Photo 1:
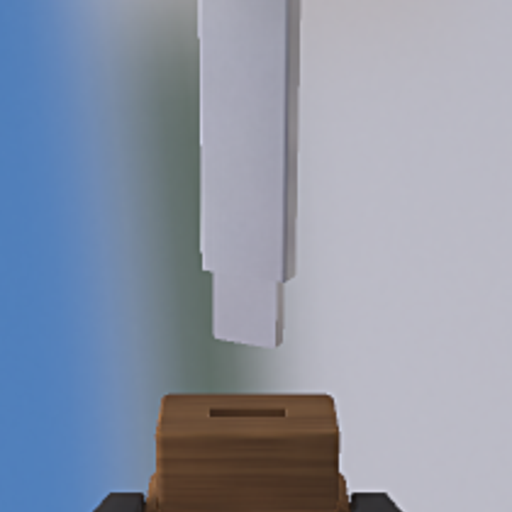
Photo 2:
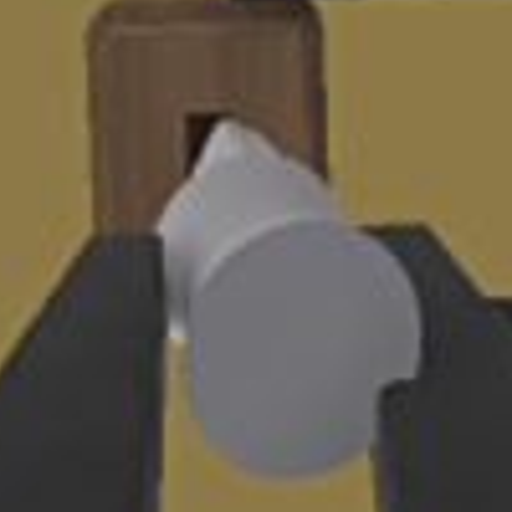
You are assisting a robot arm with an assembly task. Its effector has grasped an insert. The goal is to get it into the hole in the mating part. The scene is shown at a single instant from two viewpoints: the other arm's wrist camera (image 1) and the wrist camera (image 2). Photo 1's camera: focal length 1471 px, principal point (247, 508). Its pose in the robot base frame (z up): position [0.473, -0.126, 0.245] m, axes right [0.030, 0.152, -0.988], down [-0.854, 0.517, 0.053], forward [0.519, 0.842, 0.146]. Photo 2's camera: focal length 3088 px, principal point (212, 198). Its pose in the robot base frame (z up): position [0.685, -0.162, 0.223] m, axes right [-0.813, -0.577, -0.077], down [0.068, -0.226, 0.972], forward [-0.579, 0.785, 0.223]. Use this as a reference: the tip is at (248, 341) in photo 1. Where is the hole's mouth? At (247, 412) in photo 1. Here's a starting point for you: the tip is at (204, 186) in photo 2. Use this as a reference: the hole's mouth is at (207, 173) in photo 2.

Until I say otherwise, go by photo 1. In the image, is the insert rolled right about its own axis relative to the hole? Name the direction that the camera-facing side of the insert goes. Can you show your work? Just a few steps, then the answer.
Across its tip, its midline runs from (217, 335) to (279, 346)
Matched to the hole, that would run from (213, 341) to (282, 341)
So it's rolled about 26° left
Answer: no

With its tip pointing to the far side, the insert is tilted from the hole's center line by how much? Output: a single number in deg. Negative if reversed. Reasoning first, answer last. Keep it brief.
If it were straight, the insert would be seen about 74° from end-on
It's seen about 70° from end-on
Its back end leans 74 - 70 = 4° to the near side, so its tip points to the far side
Answer: +4

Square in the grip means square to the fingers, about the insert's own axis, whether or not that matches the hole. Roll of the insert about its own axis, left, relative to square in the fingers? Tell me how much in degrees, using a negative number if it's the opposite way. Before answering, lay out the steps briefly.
Across its tip, its midline runs from (217, 335) to (279, 346)
Square in the fingers, that would run from (213, 341) to (282, 341)
So it's rolled about 26° left
Answer: +26

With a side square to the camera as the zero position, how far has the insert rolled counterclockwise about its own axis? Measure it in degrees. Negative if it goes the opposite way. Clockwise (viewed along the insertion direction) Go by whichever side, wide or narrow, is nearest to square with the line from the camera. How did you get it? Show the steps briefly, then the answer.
Across its tip, its midline runs from (217, 335) to (279, 346)
Square to the camera, that would run from (213, 341) to (282, 341)
So it's rolled about 26° clockwise
Answer: -26

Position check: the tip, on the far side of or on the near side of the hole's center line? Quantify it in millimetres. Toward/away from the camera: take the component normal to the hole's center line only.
0.1 mm to the far side

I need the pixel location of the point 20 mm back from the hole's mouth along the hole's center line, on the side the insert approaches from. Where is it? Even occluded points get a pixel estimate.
(247, 227)

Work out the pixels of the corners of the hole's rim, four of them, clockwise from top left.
(209, 408), (285, 408), (286, 417), (208, 417)

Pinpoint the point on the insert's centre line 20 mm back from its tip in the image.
(248, 151)

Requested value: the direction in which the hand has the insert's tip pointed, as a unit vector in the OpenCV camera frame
[0.00, 0.89, 0.45]

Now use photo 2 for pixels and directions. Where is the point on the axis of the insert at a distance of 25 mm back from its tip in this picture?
(232, 234)

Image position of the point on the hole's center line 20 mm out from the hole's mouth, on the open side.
(203, 210)

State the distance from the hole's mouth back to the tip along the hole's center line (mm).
8.0

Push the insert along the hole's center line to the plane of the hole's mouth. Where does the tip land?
(206, 172)

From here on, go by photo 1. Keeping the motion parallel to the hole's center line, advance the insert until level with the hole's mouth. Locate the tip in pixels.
(248, 412)

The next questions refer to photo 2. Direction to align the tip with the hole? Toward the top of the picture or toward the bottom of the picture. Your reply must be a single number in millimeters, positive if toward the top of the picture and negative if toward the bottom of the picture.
-0.1
